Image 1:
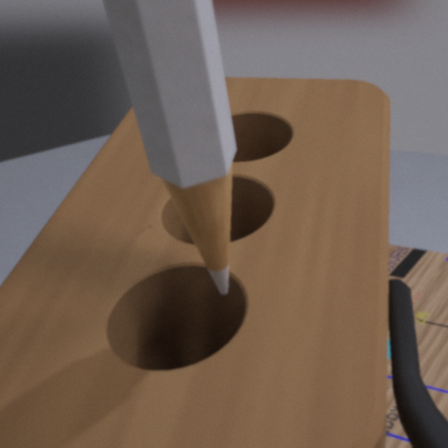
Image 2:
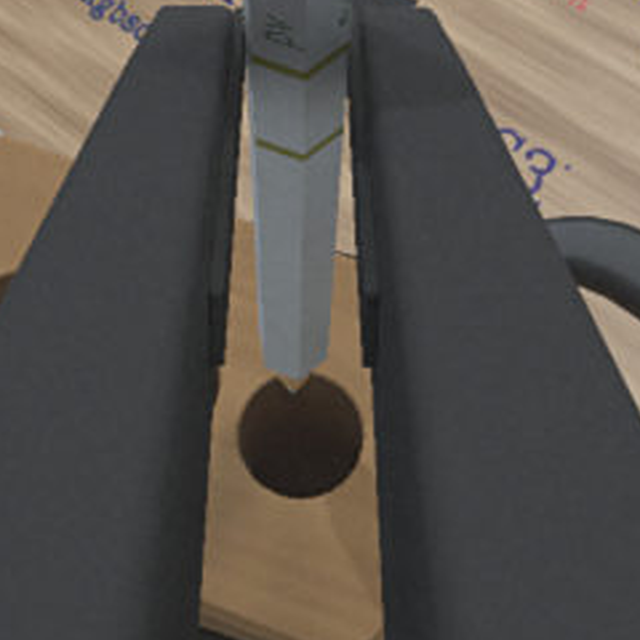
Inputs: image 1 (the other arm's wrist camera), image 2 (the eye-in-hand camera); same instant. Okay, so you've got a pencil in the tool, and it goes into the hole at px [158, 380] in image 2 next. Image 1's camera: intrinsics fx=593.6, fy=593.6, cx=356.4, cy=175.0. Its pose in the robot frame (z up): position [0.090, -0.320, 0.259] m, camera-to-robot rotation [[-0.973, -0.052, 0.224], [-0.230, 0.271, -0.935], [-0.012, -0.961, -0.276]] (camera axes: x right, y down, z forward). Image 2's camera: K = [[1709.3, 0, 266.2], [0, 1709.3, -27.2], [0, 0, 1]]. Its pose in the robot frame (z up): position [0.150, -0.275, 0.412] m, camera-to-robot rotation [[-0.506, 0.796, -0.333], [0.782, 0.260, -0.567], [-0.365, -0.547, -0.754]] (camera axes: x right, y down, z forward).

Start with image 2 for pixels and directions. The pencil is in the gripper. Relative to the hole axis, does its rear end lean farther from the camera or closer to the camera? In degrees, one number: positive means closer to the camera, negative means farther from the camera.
1.5

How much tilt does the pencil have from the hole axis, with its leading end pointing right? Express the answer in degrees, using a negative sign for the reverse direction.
-1.7

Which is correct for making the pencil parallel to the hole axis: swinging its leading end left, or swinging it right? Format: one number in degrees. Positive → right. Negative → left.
1.7

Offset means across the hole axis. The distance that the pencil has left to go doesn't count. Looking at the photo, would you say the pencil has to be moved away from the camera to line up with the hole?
Yes

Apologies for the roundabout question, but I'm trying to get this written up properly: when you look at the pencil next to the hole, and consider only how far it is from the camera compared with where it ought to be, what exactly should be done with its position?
Move it farther from the camera

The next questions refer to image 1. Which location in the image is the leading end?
(224, 291)

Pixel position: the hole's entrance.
(217, 206)

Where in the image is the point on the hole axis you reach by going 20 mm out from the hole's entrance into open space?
(193, 72)

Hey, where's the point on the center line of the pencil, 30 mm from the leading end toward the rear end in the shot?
(170, 49)

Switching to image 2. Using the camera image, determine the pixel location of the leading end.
(293, 389)

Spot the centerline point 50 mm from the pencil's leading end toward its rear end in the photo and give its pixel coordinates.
(294, 248)

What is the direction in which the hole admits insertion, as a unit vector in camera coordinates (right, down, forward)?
[0.05, 0.50, 0.87]

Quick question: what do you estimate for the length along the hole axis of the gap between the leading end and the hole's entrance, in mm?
0.4 mm

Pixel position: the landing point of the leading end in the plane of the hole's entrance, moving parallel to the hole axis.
(293, 390)

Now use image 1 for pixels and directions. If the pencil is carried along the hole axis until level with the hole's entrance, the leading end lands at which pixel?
(224, 294)

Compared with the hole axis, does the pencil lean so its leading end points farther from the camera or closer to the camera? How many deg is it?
Farther, 2.0°

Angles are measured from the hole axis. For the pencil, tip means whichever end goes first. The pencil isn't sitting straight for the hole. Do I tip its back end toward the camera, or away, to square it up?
Away

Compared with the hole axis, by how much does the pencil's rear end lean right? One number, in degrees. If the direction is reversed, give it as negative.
-1.0
